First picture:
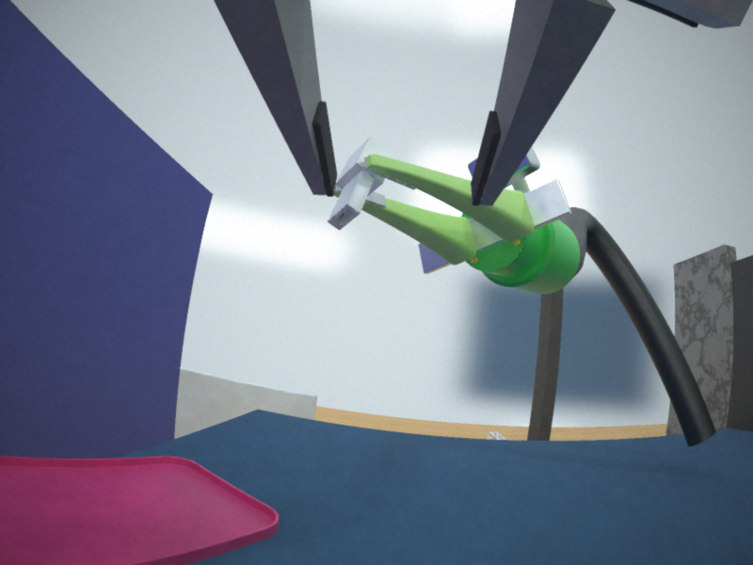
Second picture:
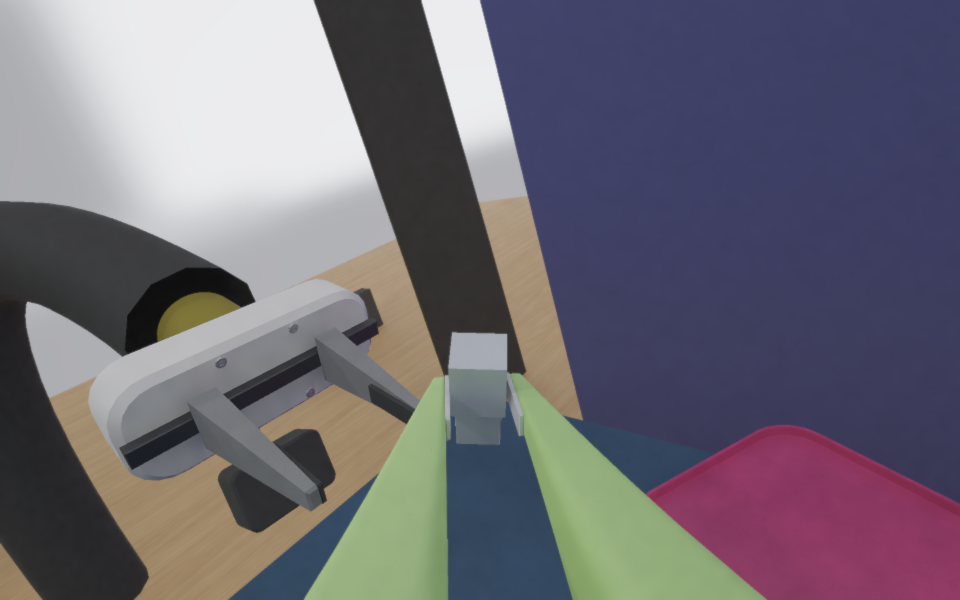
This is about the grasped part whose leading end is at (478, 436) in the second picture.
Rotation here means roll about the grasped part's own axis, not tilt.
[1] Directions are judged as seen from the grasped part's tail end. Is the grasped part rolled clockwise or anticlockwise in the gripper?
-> Clockwise
